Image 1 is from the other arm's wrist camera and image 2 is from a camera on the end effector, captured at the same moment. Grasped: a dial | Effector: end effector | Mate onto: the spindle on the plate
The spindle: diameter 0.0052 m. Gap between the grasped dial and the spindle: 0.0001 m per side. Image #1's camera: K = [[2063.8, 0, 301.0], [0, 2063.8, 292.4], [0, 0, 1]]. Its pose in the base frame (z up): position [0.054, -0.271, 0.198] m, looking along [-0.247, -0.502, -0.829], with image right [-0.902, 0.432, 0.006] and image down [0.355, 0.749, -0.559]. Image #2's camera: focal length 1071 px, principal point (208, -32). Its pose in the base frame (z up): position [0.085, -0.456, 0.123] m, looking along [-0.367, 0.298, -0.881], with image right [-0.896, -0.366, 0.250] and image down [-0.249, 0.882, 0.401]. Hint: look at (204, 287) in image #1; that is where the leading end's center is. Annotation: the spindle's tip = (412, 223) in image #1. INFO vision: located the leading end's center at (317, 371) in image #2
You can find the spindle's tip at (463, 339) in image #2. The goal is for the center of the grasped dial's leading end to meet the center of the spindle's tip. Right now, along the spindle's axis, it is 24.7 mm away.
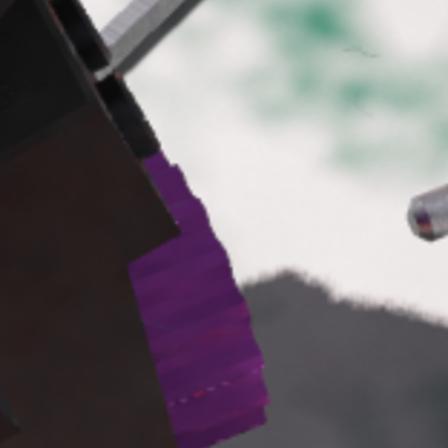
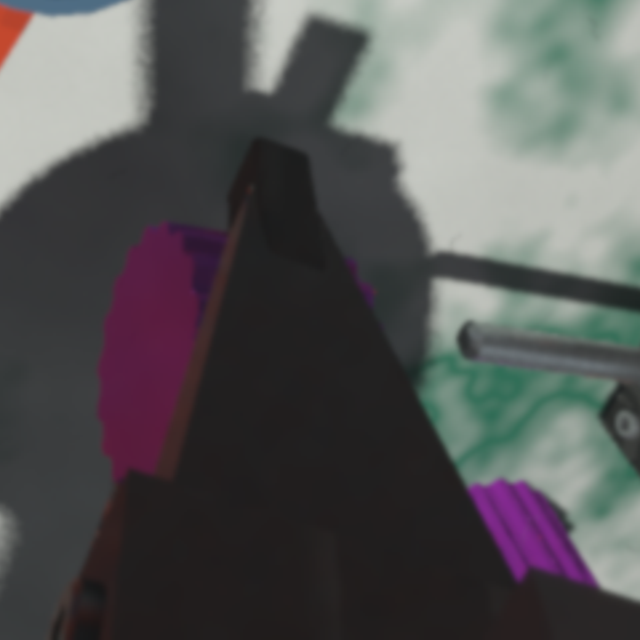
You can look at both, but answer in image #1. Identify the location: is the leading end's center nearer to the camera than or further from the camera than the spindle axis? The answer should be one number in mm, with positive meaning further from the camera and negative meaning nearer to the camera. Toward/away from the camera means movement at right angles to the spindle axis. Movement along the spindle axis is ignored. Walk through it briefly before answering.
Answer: Image #1: leading end at (204, 287), spindle at (412, 223)
Image #2: leading end at (317, 371), spindle at (463, 339)
Let g be the gap along the axis, d the offset away from image #1's camera, and s the offset downward in image #1
s ≈ -1.6 mm
In image #1 it looks 21.3 mm out along the axis: 0.95 g + 0.31 d = 21.3
In image #2 it looks 6.3 mm across the axis (down is positive): -0.93 d + 0.35 s = 6.3
Solving: g = 24.8 mm, d = -7.4 mm
So: -7.4
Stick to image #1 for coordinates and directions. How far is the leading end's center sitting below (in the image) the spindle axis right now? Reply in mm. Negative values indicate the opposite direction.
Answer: -1.6
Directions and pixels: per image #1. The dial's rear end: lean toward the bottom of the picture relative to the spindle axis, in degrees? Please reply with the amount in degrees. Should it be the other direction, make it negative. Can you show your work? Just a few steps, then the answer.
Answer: Leading end at (204, 287)
10 mm back along its center line: (110, 324)
If it were straight, that would be at (110, 324)
The difference has a component of 0.5 px toward the bottom of the picture
At about 10.3 px/mm, that's 0.5 / 10.3 = 0.0 mm
Its rear end leans asin(0.0 / 10) = 0° that way
So: 0
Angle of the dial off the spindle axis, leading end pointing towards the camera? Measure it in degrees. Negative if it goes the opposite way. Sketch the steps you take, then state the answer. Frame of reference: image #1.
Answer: Leading end at (204, 287)
10 mm back along its center line: (110, 324)
If it were straight, that would be at (110, 324)
The difference has a component of 0.1 px nearer to the camera
At about 1.63 px/mm, that's 0.1 / 1.63 = 0.1 mm
Its rear end leans asin(0.1 / 10) = 1° that way, so its leading end points further from the camera
So: -1
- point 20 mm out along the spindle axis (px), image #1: (238, 291)
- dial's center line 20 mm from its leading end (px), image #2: (169, 354)
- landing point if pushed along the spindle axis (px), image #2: (479, 392)
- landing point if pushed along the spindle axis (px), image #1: (427, 201)
